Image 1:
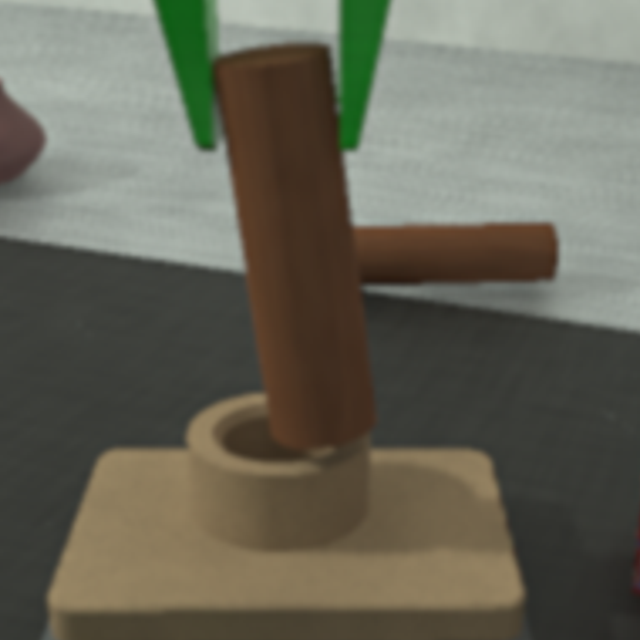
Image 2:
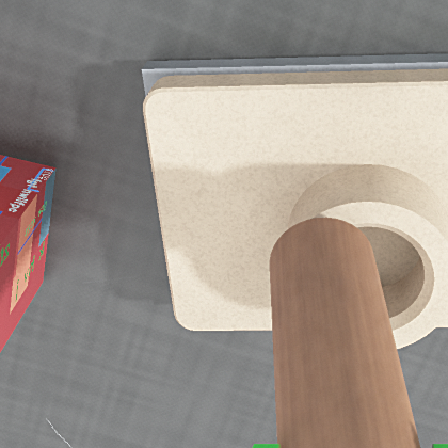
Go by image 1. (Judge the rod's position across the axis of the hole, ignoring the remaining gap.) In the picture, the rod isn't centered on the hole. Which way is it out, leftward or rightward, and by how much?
Rightward, 9.1 mm
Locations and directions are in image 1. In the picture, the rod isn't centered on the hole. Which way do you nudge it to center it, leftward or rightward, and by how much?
Leftward, 9.1 mm
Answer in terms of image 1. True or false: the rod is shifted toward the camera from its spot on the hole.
True
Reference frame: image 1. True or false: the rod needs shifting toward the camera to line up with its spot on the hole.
False
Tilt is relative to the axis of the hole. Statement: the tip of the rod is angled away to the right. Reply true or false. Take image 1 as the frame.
true
